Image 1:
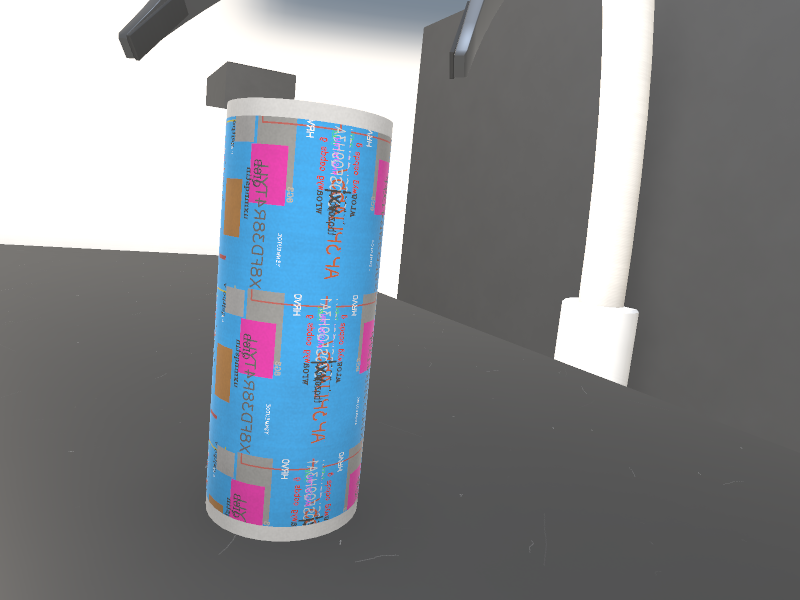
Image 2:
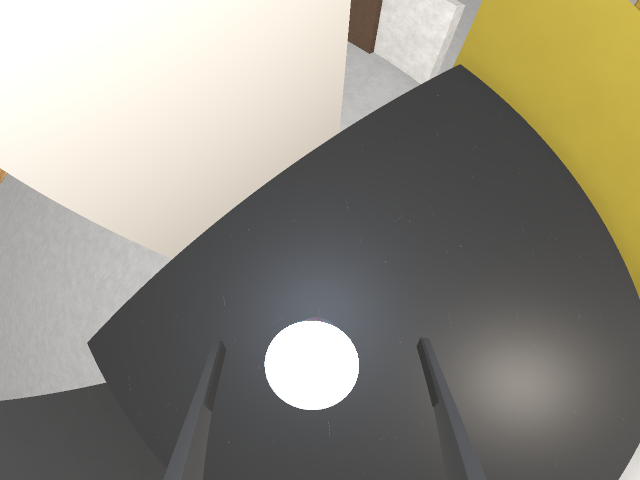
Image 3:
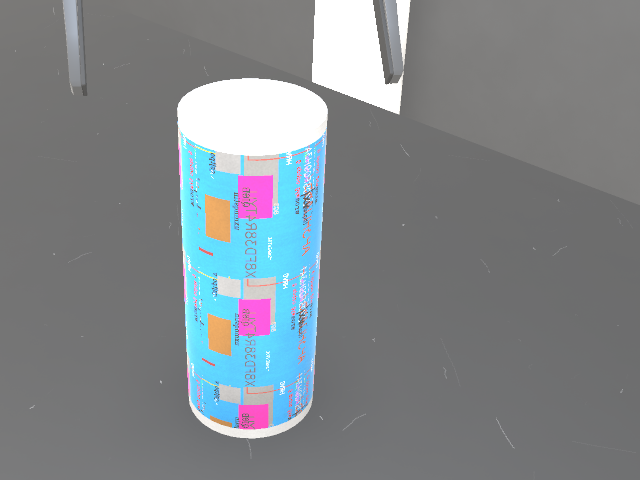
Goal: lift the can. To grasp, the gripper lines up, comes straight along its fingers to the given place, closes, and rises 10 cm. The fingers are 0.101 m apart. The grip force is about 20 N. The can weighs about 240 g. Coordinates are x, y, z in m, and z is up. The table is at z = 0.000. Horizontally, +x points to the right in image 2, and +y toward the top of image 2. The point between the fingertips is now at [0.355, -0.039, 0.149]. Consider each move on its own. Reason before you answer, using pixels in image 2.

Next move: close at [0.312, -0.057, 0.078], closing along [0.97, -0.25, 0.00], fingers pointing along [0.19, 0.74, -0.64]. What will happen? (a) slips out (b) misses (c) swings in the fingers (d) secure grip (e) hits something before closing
Open fingertips: [207, 337] and [328, 374]
Their height above the table: 0.078 m
Way in: a finger hits the can at [326, 386].
Answer: e

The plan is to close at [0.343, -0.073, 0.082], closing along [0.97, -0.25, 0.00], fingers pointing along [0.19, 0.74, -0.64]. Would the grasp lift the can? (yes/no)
Open fingertips: [240, 361] and [368, 394]
Their height above the table: 0.082 m
Way in: clear.
The fingers overlap it by 0.009 m from their tips.
They meet a corner or a slope.
That's too steep for friction to hold.
Answer: no

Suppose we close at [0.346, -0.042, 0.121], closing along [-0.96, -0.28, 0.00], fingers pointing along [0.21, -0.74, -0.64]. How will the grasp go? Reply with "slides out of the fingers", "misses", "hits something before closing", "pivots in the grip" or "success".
Open fingertips: [228, 364] and [384, 322]
Their height above the table: 0.121 m
Way in: clear.
The fingers overlap it by 0.020 m from their tips.
Width at the pads: 0.049 m
Once gripped, the pads press on it about 20° from head-on.
Weight: about 240 g
Center of mass: [314, 350]
The pads can hold that.
Answer: success

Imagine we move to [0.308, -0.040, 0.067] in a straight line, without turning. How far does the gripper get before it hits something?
Path of the gripper's tip: [321, 348] to [262, 335]
Height above the table: 0.149 m to 0.067 m
After 0.061 m, a finger hits the can at [353, 362].
Answer: About 0.061 m

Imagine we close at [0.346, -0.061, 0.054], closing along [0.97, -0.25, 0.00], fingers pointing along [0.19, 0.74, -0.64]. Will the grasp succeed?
Open fingertips: [253, 342] and [367, 371]
Their height above the table: 0.054 m
Way in: clear.
The fingers overlap it by 0.025 m from their tips.
Width at the pads: 0.049 m
Once gripped, the pads press on it about 15° from head-on.
Weight: about 240 g
Center of mass: [314, 350]
The pads can hold that.
Answer: Yes
